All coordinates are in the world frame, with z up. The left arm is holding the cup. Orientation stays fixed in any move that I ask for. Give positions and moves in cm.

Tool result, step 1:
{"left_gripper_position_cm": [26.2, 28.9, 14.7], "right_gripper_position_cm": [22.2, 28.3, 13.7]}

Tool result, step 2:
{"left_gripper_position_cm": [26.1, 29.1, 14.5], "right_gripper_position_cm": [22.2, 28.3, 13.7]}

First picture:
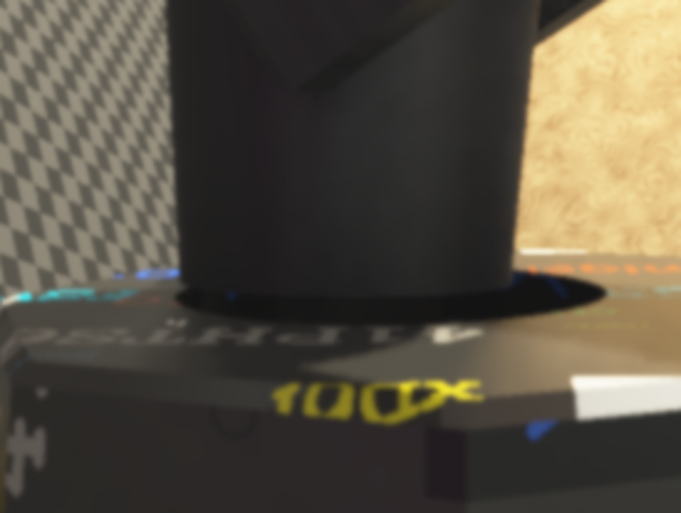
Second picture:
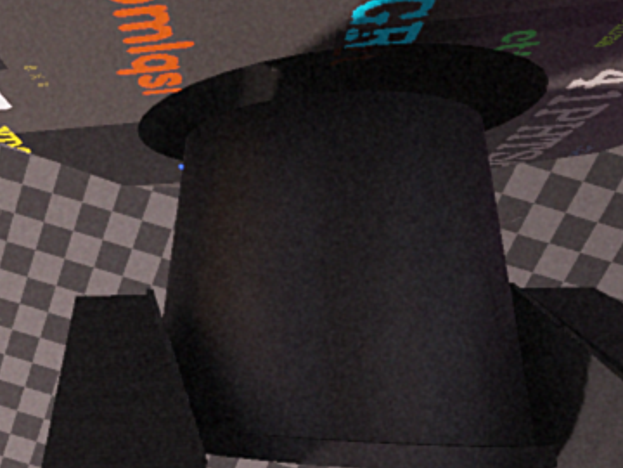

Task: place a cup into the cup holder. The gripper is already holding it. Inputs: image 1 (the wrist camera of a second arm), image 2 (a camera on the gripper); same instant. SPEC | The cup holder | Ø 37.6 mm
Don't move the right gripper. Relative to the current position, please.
[0.0, 0.0, 0.0]
